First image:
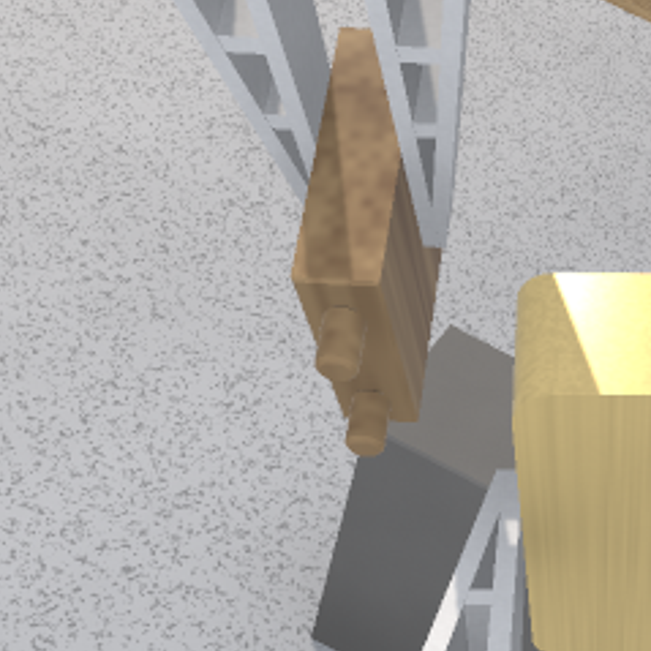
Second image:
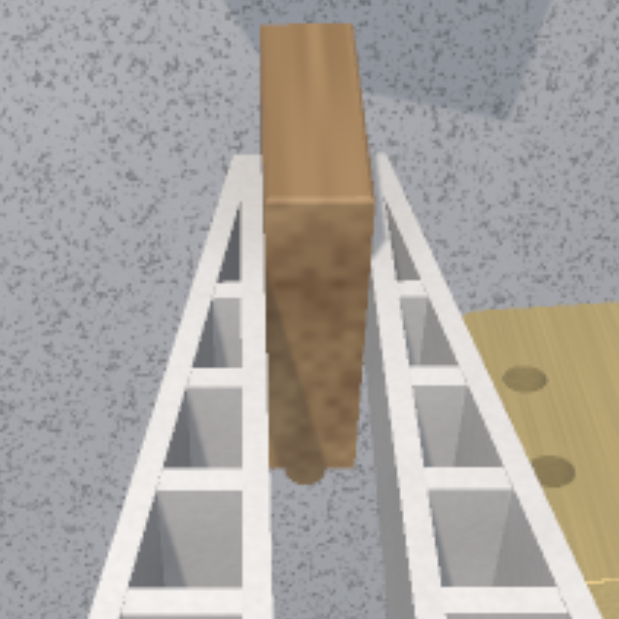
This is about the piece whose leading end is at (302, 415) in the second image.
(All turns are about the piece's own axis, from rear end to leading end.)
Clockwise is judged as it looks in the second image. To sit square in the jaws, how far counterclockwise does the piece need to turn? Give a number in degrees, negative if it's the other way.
0
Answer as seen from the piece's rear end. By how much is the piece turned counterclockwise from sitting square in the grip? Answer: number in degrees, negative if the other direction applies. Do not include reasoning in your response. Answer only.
0
